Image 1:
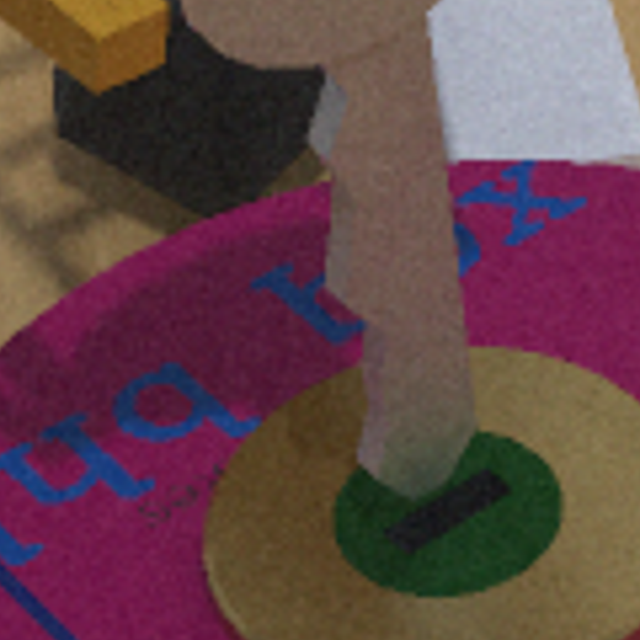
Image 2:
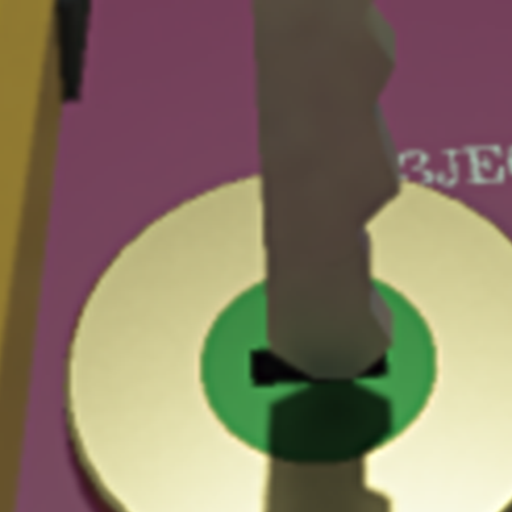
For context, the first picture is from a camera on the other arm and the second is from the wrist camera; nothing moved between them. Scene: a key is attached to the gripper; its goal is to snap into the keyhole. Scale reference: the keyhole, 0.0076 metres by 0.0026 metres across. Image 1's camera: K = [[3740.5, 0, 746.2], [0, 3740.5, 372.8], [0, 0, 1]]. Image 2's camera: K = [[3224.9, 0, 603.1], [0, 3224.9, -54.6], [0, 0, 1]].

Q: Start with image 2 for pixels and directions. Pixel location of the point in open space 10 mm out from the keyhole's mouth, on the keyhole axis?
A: (316, 255)

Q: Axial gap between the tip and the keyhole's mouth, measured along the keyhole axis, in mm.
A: 2.0 mm

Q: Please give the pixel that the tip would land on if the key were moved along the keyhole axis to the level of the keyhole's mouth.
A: (335, 383)

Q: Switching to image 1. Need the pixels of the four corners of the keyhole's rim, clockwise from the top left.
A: (380, 532), (487, 467), (514, 491), (407, 556)

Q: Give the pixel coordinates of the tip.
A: (419, 481)

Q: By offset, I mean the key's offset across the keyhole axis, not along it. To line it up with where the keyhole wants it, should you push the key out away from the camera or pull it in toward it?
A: Pull in

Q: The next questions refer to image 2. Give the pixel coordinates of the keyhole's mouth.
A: (319, 363)

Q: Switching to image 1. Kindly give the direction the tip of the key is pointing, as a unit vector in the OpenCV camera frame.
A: [0.03, 0.72, 0.70]

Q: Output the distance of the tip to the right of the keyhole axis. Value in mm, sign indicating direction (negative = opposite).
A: -1.4

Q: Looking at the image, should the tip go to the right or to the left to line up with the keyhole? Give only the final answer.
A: right

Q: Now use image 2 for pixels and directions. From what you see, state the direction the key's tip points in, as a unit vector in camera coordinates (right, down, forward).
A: [-0.05, 0.67, 0.74]

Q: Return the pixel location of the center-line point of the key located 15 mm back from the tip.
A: (332, 194)

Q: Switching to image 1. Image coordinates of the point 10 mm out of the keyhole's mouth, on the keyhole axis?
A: (431, 385)

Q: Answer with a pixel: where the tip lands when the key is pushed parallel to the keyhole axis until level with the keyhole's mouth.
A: (422, 505)

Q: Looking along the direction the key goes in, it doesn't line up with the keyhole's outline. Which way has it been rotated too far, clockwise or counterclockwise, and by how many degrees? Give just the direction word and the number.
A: clockwise 3

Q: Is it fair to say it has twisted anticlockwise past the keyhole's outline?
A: No

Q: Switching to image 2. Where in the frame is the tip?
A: (335, 362)

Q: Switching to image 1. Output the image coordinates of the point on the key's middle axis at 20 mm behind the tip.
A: (382, 216)

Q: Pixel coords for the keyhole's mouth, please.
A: (448, 511)
